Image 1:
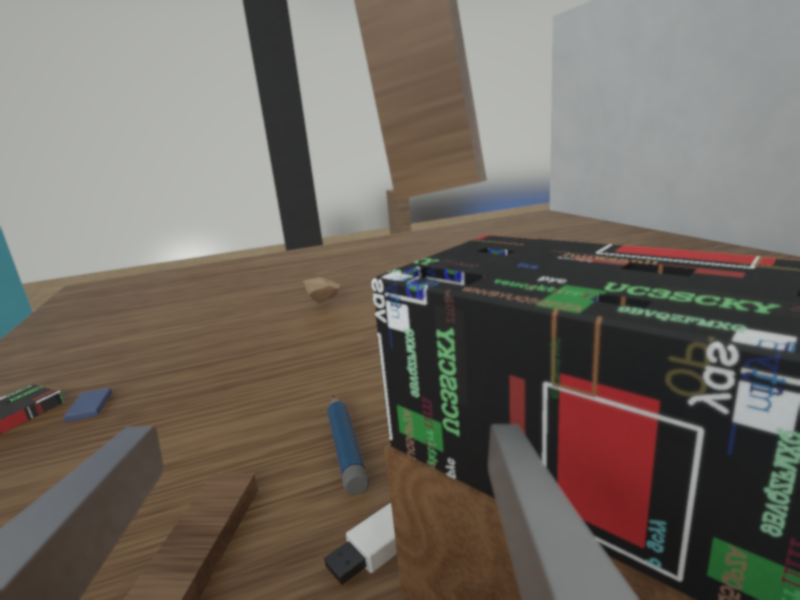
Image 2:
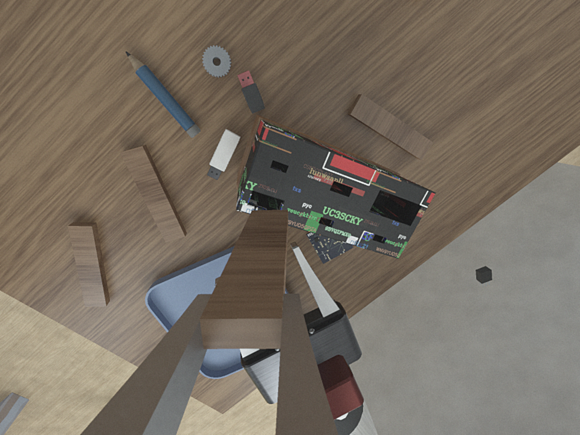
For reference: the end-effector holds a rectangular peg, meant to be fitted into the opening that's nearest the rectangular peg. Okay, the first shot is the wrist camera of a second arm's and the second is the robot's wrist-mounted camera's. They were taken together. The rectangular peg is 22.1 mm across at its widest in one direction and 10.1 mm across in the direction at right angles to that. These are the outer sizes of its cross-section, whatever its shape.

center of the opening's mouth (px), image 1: [444, 273]
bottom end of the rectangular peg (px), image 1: [441, 190]
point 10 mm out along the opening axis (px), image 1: [442, 238]
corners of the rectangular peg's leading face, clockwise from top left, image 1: [395, 200], [409, 197], [487, 180], [478, 182]
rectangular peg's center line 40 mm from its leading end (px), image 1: [410, 24]
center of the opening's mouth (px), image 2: [266, 202]
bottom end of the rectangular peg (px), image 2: [270, 217]
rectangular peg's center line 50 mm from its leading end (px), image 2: [261, 252]
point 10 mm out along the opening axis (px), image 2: [267, 207]
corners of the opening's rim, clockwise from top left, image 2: [252, 190], [283, 200], [278, 214], [247, 204]
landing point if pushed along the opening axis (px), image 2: [267, 205]
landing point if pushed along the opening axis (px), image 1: [446, 275]

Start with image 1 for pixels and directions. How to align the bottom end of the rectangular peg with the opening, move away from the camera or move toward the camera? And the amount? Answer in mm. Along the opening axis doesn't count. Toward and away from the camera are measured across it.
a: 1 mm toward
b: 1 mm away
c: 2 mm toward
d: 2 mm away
d

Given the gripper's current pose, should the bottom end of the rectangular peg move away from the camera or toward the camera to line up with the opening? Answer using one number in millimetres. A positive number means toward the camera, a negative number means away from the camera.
-2

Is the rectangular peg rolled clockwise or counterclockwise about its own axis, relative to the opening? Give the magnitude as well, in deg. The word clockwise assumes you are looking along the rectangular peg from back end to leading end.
counterclockwise, 21 degrees

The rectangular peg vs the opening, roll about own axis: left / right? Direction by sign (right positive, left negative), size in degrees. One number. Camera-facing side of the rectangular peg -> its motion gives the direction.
+21

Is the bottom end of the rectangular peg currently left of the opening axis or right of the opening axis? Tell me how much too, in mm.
0 mm

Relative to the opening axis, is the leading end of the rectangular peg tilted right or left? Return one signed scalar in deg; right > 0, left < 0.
+7

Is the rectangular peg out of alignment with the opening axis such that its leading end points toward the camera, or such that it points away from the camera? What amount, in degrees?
toward, 6 degrees

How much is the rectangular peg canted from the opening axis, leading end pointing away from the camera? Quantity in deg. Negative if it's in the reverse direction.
-6
